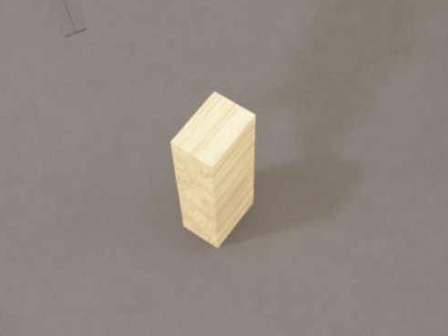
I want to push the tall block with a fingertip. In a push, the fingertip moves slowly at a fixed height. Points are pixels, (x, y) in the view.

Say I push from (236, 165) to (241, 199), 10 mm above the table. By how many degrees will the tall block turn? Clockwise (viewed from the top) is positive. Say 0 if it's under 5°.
22
